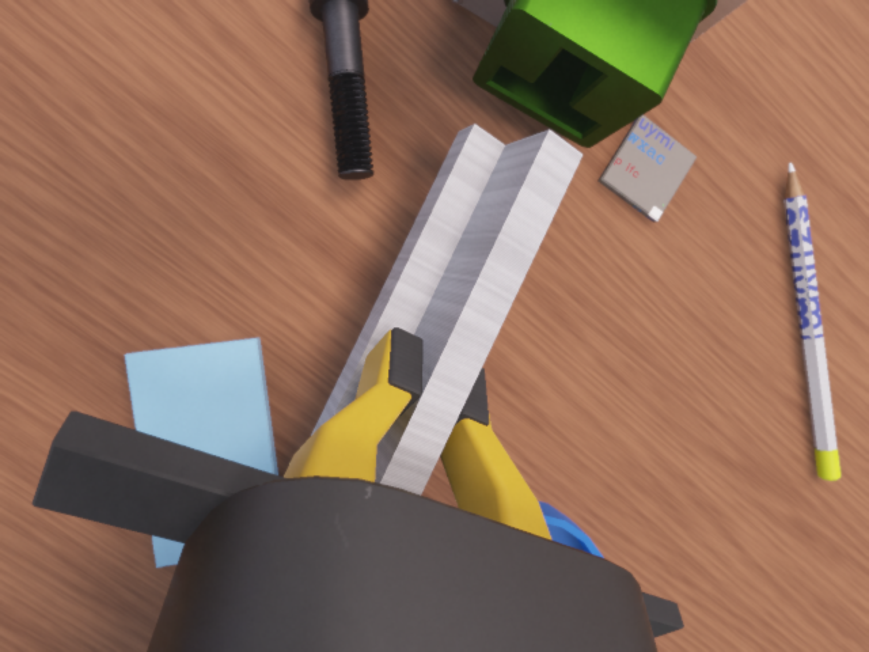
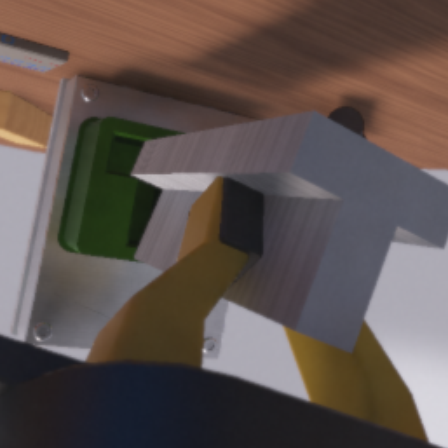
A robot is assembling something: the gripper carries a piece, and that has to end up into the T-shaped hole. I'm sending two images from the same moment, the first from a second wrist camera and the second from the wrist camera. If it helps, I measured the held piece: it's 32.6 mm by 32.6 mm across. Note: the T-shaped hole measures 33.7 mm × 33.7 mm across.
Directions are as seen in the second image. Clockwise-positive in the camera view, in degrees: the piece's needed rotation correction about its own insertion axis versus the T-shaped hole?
-13°

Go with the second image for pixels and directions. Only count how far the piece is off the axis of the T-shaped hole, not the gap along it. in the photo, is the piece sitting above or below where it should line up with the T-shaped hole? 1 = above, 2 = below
2
